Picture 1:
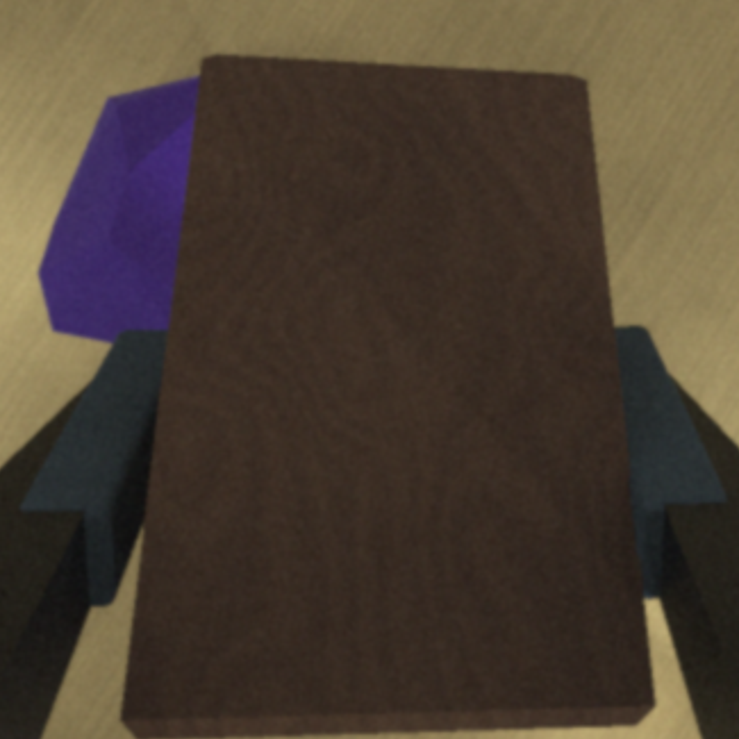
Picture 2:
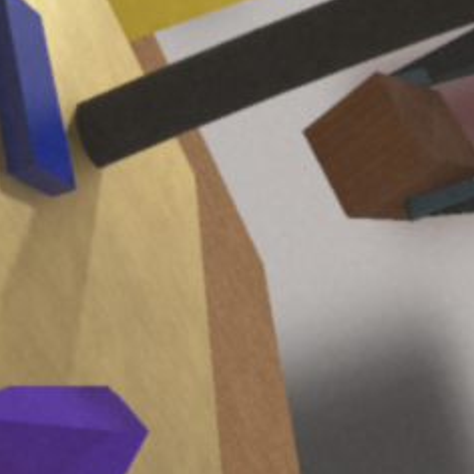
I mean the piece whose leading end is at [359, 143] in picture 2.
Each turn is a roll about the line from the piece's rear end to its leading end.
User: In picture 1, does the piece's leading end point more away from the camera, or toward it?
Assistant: away

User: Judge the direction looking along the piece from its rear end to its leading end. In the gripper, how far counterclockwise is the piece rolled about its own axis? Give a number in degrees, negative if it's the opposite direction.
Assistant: -7.5

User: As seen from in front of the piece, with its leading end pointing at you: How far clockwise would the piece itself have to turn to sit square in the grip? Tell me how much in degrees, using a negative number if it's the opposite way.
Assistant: 7.5

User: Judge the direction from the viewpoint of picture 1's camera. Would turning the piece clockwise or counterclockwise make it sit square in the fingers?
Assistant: counterclockwise
